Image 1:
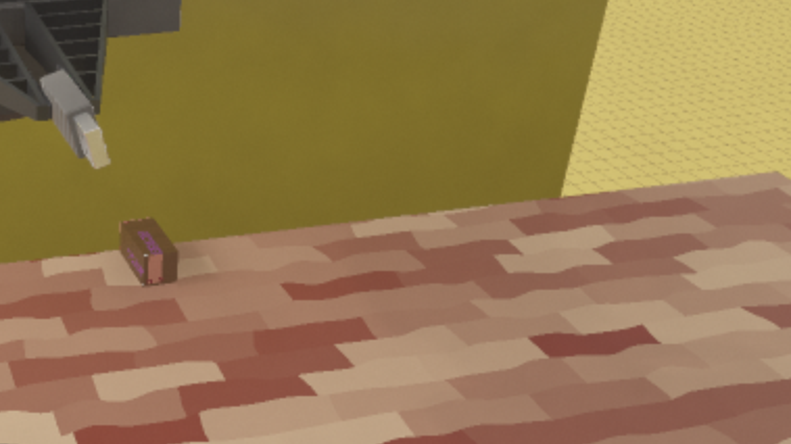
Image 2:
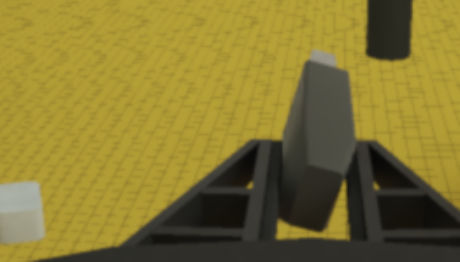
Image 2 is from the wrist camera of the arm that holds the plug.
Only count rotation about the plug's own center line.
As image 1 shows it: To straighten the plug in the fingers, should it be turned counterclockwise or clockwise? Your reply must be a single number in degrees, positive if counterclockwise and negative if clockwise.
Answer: -16

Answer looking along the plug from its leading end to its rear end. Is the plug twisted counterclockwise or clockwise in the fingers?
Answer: Counterclockwise
